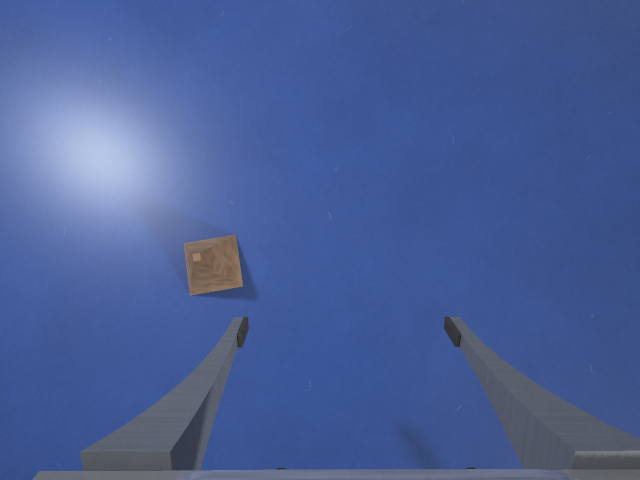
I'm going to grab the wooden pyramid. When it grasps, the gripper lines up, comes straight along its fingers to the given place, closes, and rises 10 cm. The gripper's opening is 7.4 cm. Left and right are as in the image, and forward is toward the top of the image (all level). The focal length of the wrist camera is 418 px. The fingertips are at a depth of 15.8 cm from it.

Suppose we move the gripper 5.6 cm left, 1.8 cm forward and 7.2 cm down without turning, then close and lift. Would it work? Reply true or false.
false

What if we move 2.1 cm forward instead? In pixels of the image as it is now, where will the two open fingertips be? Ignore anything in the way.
(250, 268) and (441, 267)

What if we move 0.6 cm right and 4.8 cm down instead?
(276, 320) and (426, 320)

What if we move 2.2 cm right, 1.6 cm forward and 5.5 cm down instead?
(309, 288) and (452, 287)

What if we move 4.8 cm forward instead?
(252, 200) and (437, 199)

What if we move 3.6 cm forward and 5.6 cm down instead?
(268, 250) and (409, 250)

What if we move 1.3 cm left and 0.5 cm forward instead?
(213, 308) and (408, 308)

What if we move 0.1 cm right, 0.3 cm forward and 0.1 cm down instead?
(251, 314) and (445, 314)
